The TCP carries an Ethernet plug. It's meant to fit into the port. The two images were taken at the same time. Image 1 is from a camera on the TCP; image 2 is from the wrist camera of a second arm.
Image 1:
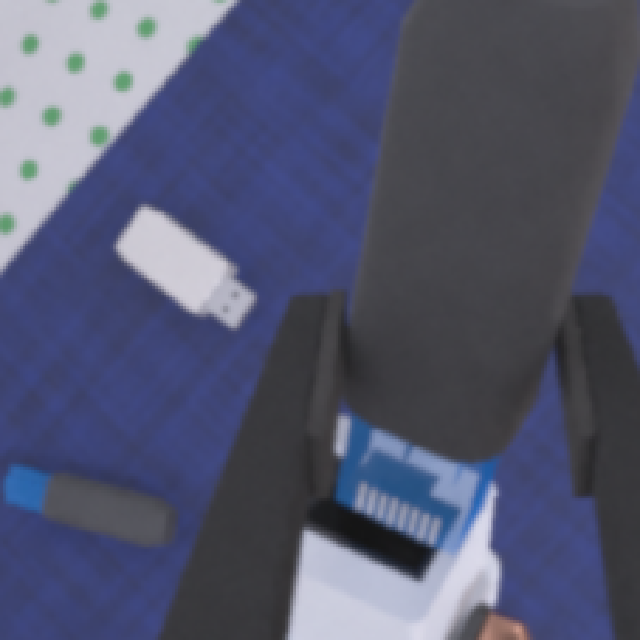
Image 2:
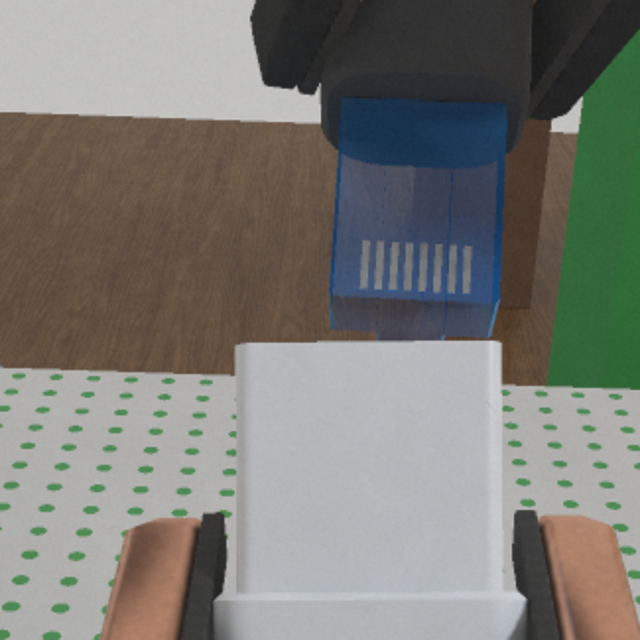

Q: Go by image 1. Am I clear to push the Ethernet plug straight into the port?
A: Not yet. Tilt the Ethernet plug's tail end 8° to the left and 8° toward the viewer, pivoting on its tip. Shift the Ethernet plug 3.1 mm to the left and 0.7 mm away from the viewer. Then guide it straight in.
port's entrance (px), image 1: (375, 515)
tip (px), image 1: (410, 504)
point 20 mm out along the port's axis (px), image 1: (372, 392)
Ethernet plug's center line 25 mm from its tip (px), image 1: (460, 303)
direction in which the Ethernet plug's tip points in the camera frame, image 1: [-0.17, 0.82, 0.54]
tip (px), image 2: (412, 317)
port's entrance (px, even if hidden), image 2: (368, 364)
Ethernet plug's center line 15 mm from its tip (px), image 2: (422, 123)
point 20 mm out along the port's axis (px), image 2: (366, 78)
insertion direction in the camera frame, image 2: [0.01, 1.00, -0.02]
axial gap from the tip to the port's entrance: 3.4 mm
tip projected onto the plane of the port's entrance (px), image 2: (412, 366)
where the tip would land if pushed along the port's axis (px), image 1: (409, 522)
